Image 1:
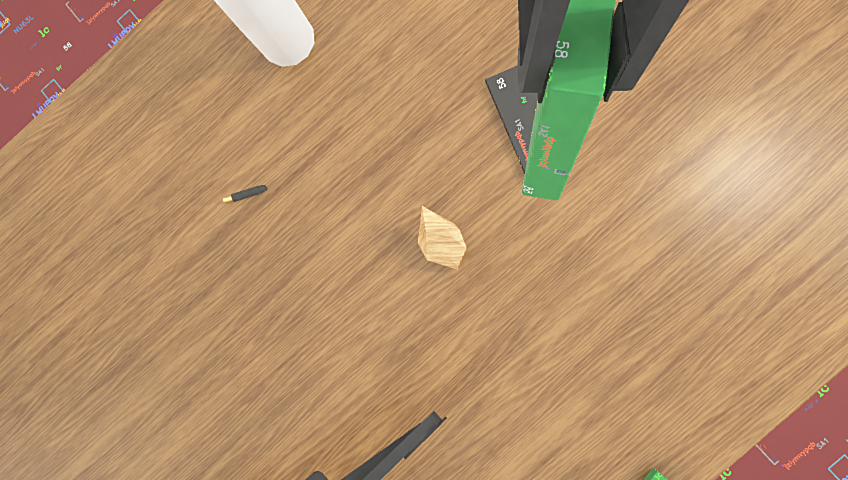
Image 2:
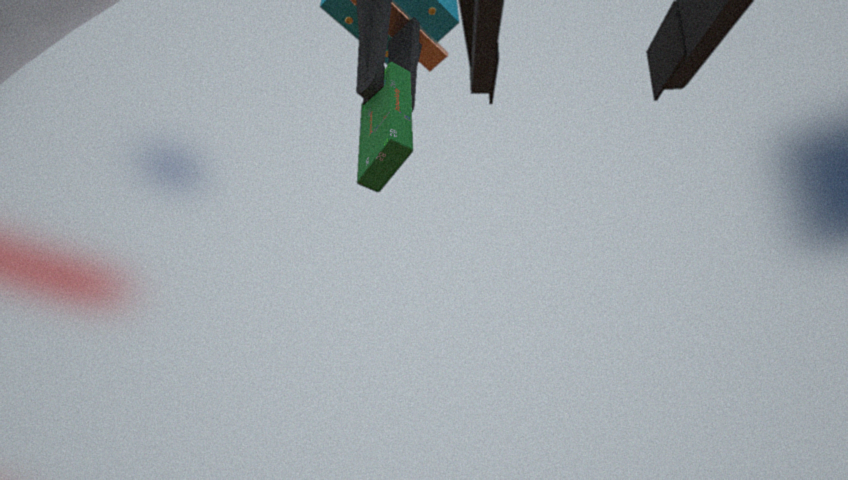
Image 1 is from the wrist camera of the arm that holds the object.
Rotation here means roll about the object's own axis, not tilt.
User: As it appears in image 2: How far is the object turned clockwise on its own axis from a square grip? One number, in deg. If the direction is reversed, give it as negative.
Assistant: -12
